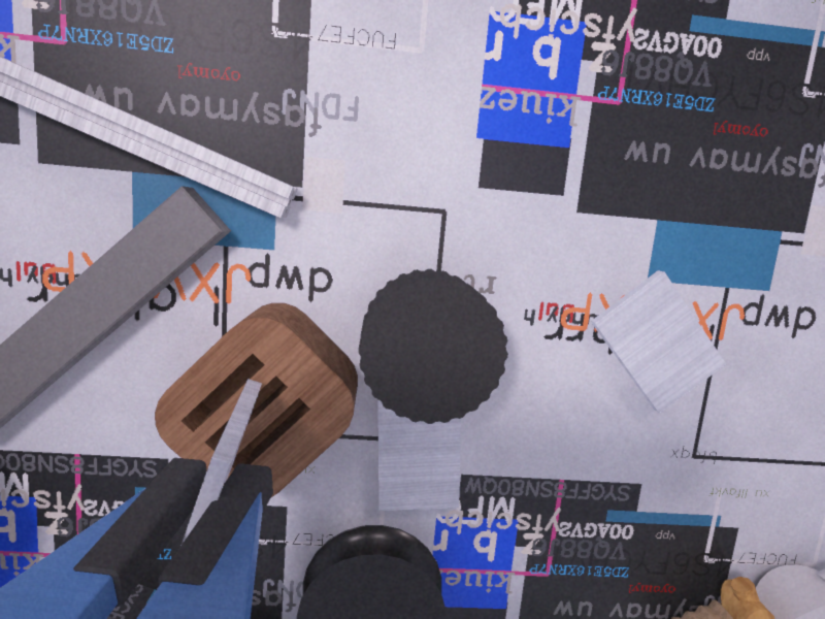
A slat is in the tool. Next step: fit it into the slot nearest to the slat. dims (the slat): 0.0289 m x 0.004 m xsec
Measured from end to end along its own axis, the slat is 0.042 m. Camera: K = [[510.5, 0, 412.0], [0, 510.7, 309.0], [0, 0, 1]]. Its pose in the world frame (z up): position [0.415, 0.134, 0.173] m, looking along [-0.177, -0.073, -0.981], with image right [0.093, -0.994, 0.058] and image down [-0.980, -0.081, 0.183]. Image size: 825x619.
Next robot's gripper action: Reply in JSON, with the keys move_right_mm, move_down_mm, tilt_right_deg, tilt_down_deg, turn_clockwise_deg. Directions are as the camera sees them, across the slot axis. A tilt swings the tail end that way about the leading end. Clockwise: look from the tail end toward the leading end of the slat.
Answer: {"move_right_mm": 1.3, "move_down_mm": -1.9, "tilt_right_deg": -4, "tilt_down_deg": -4, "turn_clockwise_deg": 26}
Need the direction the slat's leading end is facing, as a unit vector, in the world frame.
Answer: [0.07, 0.08, -0.99]
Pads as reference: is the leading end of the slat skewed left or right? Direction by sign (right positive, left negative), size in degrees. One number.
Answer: -13
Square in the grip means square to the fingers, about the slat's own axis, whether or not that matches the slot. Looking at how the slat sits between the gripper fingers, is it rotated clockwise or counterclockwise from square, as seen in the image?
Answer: Clockwise
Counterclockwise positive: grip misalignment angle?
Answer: -20°
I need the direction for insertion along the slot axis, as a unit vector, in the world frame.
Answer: [0.00, 0.00, -1.00]
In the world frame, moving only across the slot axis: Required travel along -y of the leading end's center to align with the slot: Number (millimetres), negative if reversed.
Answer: +1.1
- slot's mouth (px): [246, 414]
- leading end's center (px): [239, 424]
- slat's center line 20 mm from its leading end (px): [224, 462]
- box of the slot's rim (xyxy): [204, 375, 288, 453]
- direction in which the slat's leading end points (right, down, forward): [-0.13, -0.26, 0.96]
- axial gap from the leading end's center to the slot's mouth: 2.6 mm
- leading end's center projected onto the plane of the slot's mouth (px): [241, 421]
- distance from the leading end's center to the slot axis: 2.3 mm
